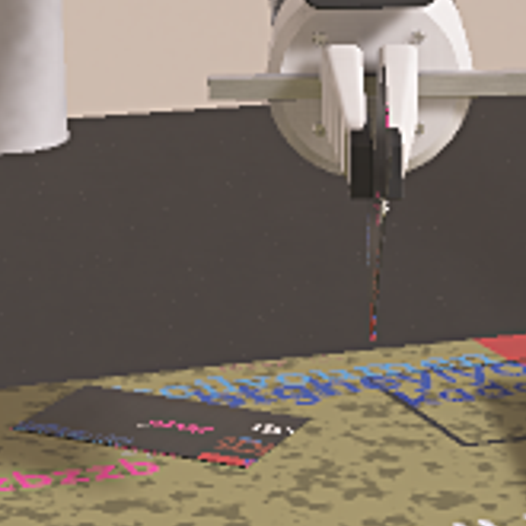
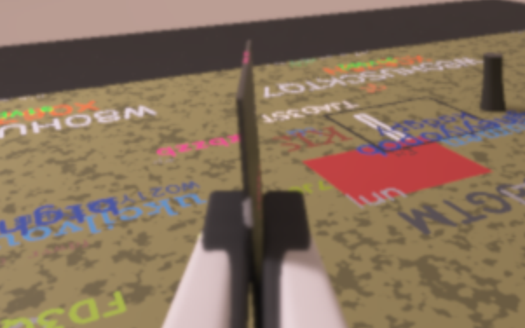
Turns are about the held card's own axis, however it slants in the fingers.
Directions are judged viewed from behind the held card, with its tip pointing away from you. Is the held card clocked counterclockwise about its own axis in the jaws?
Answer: Yes
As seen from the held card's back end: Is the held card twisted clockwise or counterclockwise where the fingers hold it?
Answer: Counterclockwise
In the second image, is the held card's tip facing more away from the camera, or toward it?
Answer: Away
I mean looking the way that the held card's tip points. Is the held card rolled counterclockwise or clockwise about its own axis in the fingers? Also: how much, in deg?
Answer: 5° counterclockwise
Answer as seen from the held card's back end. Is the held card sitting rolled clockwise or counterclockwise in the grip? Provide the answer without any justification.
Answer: Counterclockwise
